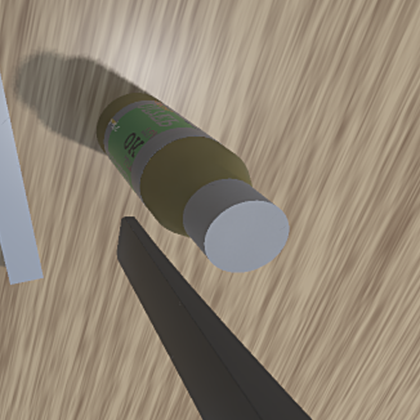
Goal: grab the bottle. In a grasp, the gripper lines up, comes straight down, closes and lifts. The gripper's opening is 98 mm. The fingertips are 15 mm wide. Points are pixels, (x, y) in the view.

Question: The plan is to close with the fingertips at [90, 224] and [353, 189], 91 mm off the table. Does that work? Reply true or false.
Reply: true
